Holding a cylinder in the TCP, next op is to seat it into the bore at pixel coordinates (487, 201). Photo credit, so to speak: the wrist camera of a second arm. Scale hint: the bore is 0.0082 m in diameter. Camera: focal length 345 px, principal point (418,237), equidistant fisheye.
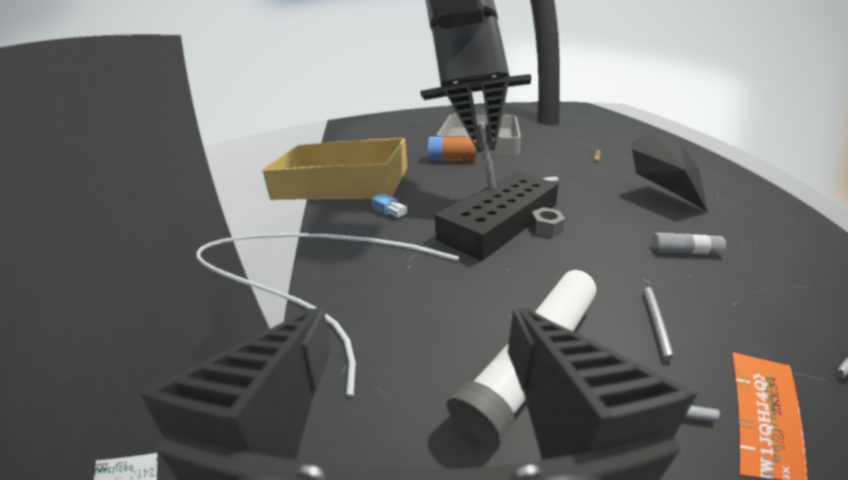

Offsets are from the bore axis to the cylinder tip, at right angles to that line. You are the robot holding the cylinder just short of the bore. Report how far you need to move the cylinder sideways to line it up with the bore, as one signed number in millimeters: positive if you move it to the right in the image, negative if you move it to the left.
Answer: -3.8 mm
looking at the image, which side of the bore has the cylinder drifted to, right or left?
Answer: right
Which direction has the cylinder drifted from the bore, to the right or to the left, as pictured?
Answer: It has drifted to the right.
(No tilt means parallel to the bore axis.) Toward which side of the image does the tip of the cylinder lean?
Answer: Right
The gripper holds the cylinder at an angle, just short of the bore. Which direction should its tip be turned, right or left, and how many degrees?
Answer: Left, 9.0 degrees
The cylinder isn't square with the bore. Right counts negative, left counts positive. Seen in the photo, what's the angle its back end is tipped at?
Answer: 9.0°
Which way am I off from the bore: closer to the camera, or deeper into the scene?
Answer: Deeper into the scene.
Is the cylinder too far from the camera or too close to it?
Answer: Too far from the camera, by 27.6 mm.
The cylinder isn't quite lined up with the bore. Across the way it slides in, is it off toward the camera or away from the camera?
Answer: away
